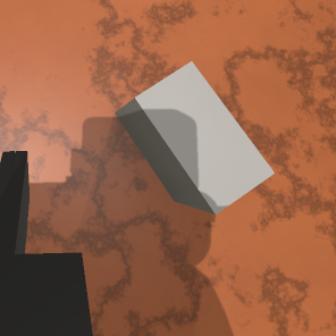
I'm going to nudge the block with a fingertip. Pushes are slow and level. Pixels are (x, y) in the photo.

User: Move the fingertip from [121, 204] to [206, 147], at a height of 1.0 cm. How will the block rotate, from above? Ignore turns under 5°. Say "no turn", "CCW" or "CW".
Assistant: CCW
